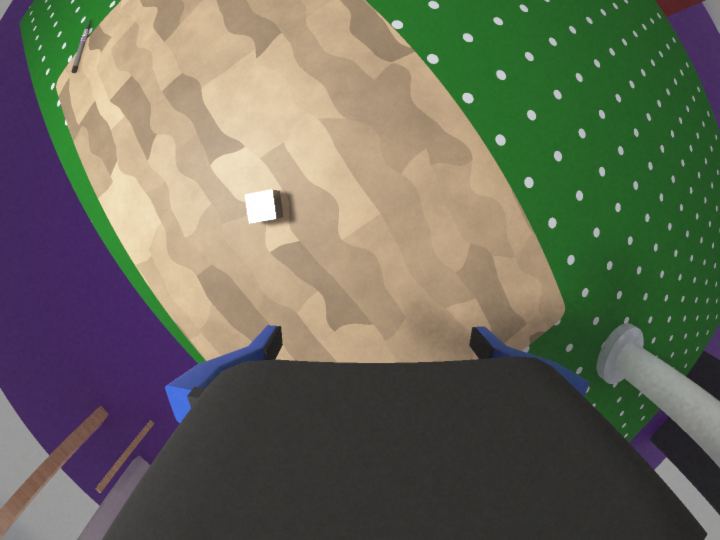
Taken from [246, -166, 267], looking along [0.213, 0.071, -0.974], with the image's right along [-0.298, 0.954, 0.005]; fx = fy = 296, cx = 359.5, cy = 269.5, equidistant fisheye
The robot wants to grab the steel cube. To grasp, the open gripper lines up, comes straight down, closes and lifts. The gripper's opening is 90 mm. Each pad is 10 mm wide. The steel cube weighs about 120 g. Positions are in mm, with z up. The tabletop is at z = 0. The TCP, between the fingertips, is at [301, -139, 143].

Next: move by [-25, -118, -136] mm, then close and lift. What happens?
It's held firmly, and lifts cleanly.

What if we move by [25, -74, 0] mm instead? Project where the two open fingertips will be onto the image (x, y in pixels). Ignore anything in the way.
[152, 328] and [306, 342]

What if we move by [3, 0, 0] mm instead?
[280, 340] and [467, 340]

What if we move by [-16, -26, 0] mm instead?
[238, 287] and [436, 291]

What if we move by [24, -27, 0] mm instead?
[225, 358] and [402, 366]

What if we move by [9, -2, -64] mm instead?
[298, 305] and [430, 307]

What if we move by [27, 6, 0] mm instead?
[283, 383] and [458, 383]

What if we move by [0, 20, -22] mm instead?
[327, 328] and [486, 327]

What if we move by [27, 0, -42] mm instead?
[289, 342] and [430, 344]
